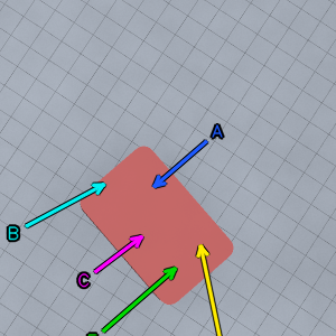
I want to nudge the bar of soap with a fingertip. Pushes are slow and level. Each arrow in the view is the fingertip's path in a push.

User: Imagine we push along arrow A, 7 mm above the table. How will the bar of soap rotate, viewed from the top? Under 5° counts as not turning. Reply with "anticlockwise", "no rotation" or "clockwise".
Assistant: anticlockwise
